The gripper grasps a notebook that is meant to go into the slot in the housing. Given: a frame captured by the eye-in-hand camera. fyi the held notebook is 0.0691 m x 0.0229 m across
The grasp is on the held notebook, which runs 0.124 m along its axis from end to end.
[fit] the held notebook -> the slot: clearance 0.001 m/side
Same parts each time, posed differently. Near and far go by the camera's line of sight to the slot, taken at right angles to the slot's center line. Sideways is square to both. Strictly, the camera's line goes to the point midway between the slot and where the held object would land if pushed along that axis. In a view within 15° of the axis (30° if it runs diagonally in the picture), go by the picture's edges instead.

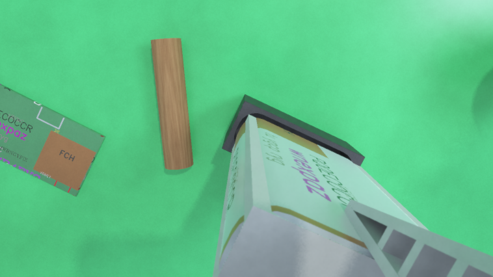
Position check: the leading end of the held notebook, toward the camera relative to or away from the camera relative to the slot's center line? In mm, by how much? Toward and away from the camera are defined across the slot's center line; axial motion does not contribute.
0.0 mm
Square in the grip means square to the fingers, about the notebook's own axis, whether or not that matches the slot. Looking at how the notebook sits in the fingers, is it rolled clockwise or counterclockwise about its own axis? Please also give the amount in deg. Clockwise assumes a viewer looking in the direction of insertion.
0°
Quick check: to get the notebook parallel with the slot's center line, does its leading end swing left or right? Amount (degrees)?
0°
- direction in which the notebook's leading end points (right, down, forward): [-0.02, -0.14, 0.99]
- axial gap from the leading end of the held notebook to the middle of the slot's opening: 9.8 mm

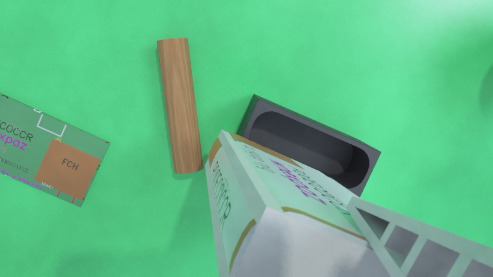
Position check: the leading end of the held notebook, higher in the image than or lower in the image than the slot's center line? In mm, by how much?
lower, 10.1 mm
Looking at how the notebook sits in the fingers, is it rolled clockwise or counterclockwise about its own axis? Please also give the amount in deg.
0°
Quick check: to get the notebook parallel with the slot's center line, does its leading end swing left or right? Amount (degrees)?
right, 5°
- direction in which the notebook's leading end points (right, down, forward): [-0.16, -0.08, 0.98]
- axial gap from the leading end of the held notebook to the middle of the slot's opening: 5.4 mm

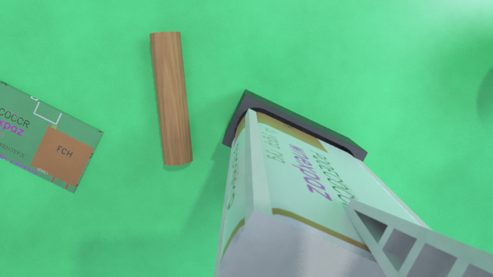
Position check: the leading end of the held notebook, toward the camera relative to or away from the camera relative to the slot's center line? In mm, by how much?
away, 0.1 mm
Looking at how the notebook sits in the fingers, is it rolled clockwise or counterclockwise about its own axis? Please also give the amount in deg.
0°
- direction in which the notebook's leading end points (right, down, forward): [-0.02, -0.17, 0.98]
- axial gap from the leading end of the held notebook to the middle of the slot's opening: 6.3 mm

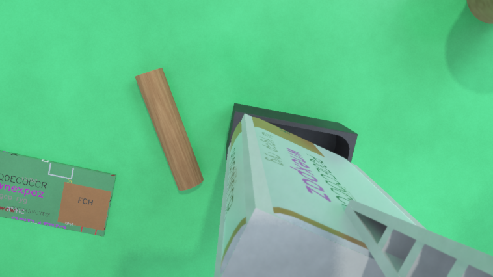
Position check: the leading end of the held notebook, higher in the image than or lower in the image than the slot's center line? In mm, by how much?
higher, 0.8 mm
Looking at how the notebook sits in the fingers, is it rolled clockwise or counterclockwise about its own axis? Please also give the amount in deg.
0°
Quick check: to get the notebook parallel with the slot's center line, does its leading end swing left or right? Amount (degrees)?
left, 1°
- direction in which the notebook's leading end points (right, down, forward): [-0.04, -0.15, 0.99]
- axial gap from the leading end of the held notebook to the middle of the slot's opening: 23.6 mm
